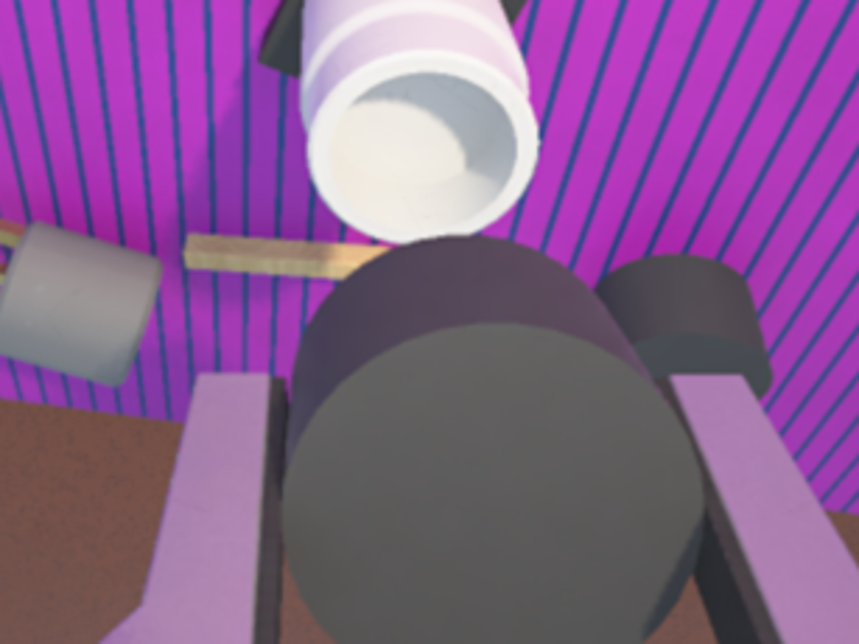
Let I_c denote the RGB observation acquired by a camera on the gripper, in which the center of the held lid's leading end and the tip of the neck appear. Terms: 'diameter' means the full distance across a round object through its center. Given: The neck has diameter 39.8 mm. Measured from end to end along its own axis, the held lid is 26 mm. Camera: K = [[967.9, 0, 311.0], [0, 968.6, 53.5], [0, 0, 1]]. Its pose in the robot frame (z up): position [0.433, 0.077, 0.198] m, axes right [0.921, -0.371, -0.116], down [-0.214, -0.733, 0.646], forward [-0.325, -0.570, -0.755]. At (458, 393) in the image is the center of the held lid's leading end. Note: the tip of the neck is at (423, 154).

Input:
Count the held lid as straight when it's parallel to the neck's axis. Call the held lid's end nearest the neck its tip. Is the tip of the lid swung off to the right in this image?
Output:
No.

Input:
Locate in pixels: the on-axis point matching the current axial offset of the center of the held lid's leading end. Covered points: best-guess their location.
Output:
(456, 353)

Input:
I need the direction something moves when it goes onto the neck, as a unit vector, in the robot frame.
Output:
[-0.18, -0.18, -0.97]

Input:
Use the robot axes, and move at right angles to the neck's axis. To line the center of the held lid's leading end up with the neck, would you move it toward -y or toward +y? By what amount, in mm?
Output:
+y, 6.7 mm

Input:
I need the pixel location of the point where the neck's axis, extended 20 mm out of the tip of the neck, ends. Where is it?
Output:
(435, 225)

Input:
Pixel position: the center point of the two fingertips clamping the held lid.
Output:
(466, 404)

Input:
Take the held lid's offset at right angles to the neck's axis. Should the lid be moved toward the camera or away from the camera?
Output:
toward the camera

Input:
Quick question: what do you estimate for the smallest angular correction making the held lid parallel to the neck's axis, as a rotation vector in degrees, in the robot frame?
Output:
[16, -6, -2]

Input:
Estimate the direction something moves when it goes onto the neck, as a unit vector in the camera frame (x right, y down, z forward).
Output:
[0.01, -0.45, 0.89]

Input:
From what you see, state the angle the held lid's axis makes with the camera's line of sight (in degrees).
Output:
30 degrees

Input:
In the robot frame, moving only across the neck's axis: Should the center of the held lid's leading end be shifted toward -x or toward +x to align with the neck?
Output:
+x

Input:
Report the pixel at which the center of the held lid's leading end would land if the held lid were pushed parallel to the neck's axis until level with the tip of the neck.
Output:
(425, 188)

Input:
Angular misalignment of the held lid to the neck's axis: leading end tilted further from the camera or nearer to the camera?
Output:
further

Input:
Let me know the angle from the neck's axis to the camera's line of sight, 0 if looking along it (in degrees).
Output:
33 degrees
